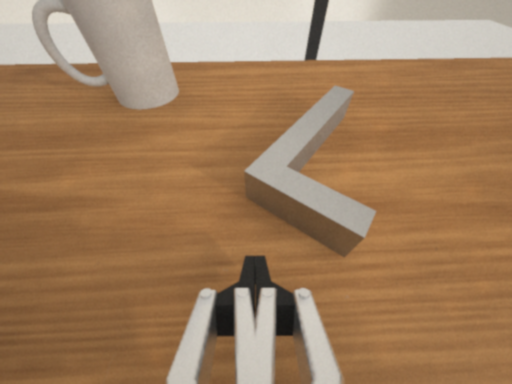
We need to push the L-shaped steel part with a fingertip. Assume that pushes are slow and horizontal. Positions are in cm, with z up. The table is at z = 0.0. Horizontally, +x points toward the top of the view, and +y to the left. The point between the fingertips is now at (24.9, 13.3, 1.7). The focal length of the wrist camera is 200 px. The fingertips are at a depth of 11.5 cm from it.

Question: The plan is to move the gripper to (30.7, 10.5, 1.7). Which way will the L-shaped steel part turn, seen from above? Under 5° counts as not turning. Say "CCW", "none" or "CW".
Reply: none

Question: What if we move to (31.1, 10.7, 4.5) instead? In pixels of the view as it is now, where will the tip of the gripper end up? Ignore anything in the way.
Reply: (295, 157)
